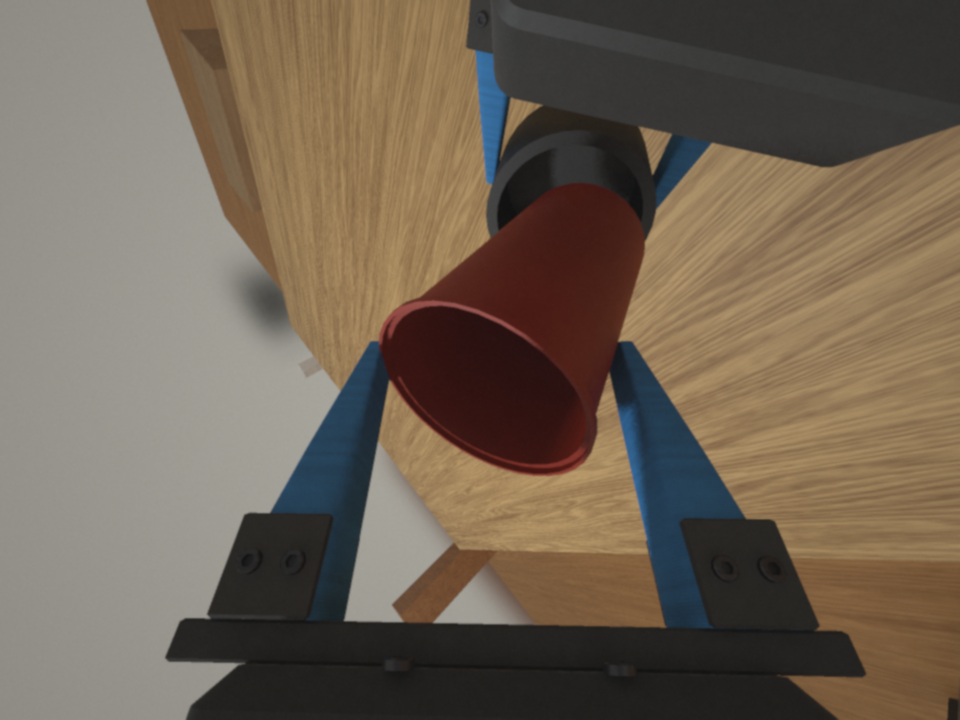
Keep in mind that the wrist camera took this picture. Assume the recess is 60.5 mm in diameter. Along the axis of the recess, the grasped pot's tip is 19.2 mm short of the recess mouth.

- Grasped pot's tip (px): [578, 247]
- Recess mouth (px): [566, 221]
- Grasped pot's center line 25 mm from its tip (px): [556, 280]
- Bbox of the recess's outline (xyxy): [497, 145, 643, 277]
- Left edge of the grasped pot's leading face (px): [521, 240]
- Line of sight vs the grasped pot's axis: 31°
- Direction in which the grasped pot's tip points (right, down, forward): [0.47, -0.65, 0.60]
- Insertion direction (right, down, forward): [0.18, -0.77, 0.61]
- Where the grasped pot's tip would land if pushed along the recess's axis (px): [579, 221]
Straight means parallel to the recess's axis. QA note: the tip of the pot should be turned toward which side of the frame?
Left
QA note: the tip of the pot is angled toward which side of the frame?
Right
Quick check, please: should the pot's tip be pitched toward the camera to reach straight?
Yes
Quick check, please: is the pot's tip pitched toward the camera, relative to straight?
No
